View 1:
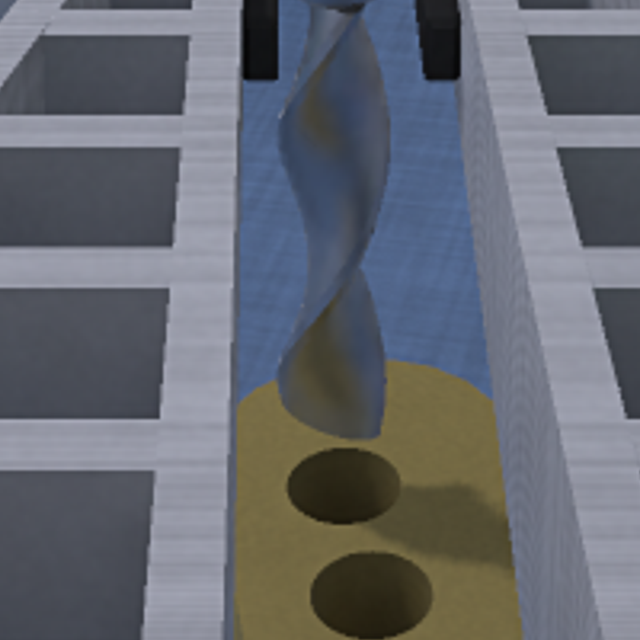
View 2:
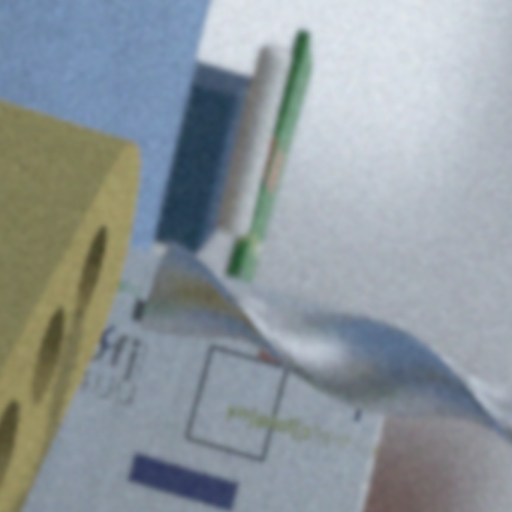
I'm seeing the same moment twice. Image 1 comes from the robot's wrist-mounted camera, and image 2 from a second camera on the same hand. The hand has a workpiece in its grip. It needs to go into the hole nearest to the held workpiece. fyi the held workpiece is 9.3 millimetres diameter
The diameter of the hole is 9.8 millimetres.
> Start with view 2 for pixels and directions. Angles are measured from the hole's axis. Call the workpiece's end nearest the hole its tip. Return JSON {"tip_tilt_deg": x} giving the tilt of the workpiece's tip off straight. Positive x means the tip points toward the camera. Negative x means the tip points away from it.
{"tip_tilt_deg": -2}
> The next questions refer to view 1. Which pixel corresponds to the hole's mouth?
[343, 485]
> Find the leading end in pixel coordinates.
[330, 416]
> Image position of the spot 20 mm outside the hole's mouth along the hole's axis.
[334, 276]
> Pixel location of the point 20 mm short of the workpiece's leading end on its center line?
[332, 213]
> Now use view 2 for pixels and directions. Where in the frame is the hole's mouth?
[91, 271]
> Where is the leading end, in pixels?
[155, 284]
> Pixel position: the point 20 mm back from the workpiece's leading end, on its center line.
[342, 355]
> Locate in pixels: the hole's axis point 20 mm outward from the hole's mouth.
[280, 328]
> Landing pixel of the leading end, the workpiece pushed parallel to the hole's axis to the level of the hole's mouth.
[92, 264]
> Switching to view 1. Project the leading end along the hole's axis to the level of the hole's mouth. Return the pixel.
[333, 485]
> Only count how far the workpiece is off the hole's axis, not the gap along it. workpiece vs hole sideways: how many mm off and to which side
1 mm, left
